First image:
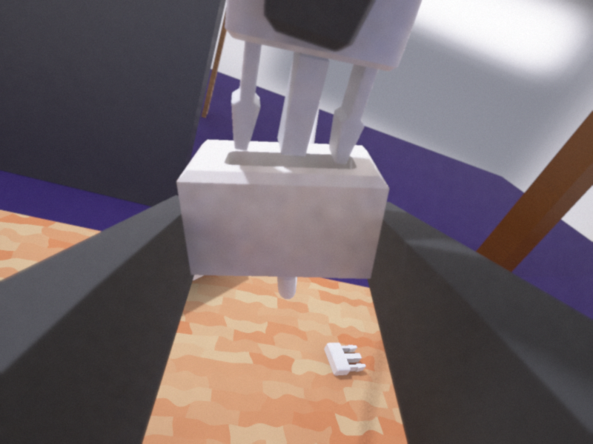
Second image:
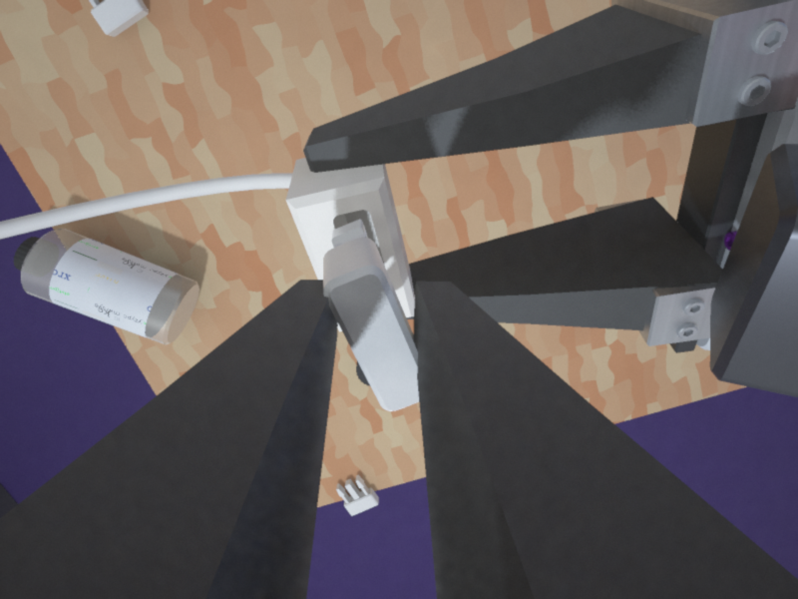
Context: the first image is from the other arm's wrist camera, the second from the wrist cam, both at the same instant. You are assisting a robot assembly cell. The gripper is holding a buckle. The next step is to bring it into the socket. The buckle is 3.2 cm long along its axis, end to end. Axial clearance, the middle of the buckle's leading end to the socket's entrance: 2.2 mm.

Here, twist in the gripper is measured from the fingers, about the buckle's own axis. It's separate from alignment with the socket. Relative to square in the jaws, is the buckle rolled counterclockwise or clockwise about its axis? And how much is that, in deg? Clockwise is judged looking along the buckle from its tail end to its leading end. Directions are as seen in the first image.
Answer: counterclockwise, 22 degrees

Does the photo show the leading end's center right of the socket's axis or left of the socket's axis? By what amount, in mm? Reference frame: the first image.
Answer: left, 0.1 mm

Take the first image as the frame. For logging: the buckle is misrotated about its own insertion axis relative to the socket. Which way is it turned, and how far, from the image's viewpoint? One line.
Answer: counterclockwise 7 degrees

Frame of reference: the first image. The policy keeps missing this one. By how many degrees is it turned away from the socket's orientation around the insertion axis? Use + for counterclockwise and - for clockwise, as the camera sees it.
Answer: 7°

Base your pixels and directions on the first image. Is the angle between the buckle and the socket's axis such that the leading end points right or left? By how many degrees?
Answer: left, 10 degrees

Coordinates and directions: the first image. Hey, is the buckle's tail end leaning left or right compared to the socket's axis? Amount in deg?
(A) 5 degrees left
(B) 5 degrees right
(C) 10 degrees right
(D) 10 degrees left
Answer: C

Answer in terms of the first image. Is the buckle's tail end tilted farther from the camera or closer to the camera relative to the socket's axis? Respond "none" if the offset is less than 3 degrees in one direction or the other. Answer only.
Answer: closer

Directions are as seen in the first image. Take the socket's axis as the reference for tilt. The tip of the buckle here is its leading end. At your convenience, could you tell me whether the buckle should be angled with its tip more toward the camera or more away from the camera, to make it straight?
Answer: Toward
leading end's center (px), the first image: [290, 149]
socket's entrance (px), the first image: [290, 159]
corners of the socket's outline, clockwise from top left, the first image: [229, 150], [351, 154], [358, 169], [222, 164]
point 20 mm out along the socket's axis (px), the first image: [294, 48]
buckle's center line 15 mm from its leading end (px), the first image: [308, 70]
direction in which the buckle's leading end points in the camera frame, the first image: [-0.21, 0.77, 0.60]
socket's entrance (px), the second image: [365, 262]
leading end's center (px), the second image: [365, 268]
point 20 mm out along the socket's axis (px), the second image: [367, 320]
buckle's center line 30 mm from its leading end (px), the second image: [381, 340]
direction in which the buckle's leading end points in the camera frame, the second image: [-0.15, -0.47, 0.87]
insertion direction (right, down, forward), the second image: [-0.08, -0.63, 0.78]
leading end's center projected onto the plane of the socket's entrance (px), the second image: [365, 262]
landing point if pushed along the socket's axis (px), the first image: [290, 159]
